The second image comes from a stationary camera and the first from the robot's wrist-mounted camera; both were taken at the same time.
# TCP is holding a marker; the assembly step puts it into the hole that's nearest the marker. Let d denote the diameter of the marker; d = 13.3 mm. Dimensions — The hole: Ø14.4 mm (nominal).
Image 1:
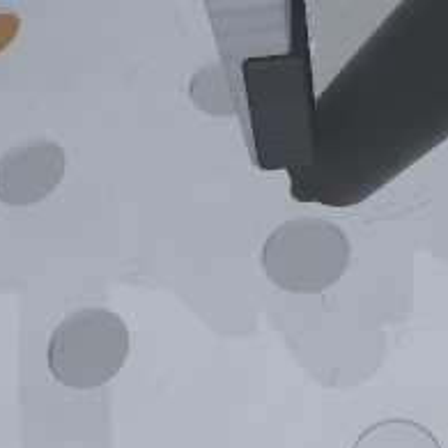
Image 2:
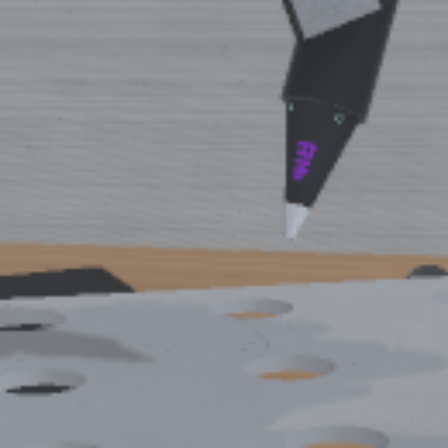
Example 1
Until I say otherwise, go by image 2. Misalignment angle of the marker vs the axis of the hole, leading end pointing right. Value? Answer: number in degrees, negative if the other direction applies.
-16
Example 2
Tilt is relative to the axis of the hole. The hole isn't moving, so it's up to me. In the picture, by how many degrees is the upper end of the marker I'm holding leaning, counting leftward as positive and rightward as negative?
-16°
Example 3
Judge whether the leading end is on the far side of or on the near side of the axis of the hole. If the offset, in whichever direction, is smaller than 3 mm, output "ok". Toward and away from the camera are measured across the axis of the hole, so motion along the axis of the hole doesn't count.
ok
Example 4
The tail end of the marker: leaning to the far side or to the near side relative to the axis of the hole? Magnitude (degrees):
18° to the far side
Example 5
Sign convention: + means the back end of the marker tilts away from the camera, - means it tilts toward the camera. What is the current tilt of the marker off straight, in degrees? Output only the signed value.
+18
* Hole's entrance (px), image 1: (305, 254)
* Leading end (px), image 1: (294, 198)
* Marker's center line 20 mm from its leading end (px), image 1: (337, 155)
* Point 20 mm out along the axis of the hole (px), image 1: (294, 197)
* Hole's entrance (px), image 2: (290, 367)
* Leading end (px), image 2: (289, 238)
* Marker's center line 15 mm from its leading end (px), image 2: (315, 137)
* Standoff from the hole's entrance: 19.7 mm
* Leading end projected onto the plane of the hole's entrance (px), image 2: (289, 367)
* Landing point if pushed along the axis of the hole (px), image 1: (305, 253)
